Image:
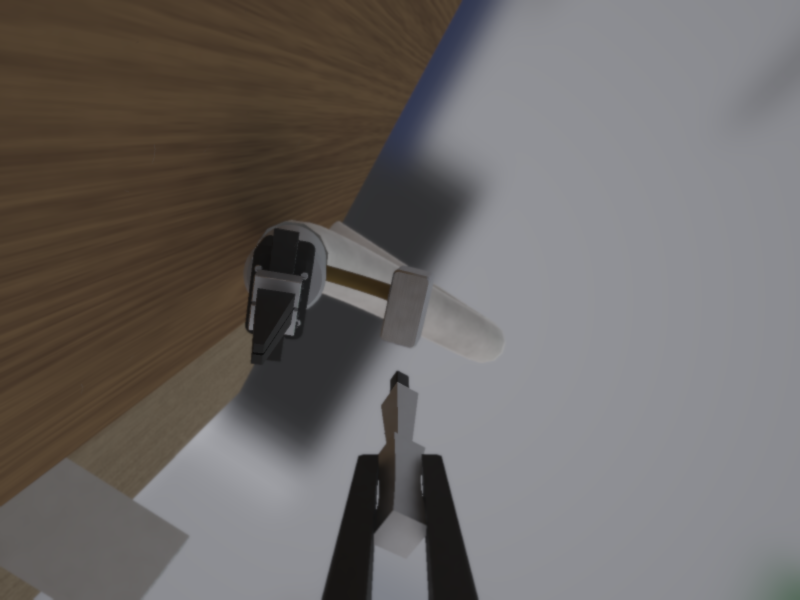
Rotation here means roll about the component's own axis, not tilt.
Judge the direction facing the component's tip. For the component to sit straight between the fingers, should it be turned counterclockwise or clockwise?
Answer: Clockwise

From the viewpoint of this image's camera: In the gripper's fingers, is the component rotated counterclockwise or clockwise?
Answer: Clockwise
